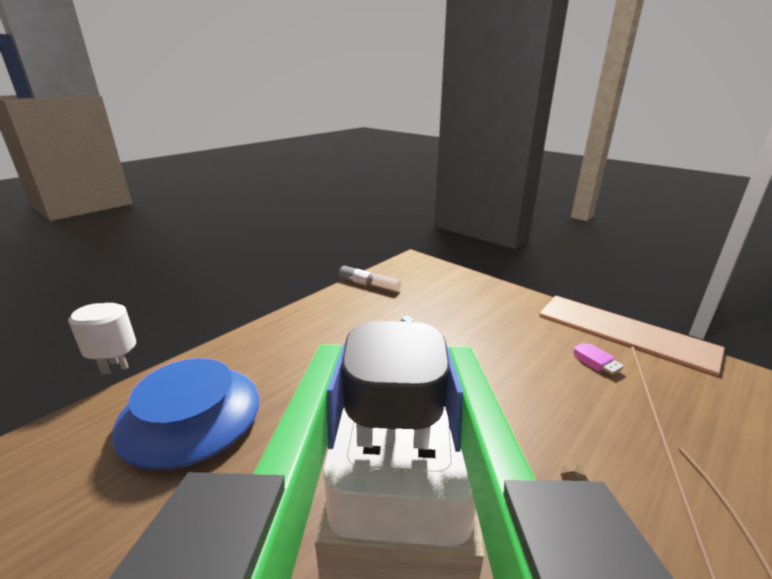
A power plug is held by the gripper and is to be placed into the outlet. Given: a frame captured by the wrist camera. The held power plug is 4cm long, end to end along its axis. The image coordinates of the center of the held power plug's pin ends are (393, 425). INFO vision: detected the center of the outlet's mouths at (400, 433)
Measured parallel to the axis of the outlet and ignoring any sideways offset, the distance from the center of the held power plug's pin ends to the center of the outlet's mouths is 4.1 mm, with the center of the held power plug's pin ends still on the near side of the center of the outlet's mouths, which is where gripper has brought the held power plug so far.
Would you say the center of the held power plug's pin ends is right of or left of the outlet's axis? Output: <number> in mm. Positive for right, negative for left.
-3.1
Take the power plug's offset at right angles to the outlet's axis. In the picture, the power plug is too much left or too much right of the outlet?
Too much left
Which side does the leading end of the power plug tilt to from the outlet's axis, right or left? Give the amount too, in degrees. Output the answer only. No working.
Left, 1°
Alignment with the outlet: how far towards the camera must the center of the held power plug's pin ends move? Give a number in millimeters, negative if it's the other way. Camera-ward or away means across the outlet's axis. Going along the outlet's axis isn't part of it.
0.1
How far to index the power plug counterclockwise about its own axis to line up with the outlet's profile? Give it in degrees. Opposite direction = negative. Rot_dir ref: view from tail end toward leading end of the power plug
-3
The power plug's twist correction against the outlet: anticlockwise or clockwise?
The twist correction is clockwise.
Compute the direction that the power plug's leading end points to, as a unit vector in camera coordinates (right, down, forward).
[-0.02, 0.86, 0.51]
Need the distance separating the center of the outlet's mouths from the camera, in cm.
19.0 cm
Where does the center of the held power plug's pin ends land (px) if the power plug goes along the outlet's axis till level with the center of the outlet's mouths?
(392, 433)
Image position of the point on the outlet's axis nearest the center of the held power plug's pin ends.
(400, 426)
